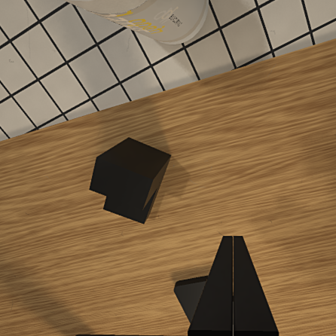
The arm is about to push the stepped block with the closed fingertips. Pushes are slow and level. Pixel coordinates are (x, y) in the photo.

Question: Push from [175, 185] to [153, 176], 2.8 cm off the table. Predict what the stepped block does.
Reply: It slides, and turns counterclockwise by about 15° (seen from above).
